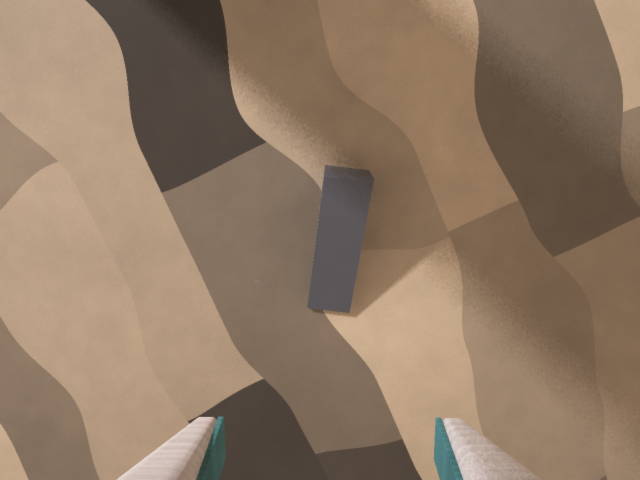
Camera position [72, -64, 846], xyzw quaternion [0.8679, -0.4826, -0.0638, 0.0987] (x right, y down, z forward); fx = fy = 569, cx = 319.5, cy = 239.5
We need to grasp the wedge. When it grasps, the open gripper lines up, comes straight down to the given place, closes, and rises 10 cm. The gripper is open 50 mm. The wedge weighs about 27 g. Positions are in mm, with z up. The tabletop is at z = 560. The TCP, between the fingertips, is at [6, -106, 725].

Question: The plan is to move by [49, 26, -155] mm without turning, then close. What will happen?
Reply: A finger catches its edge, and pushes it aside.
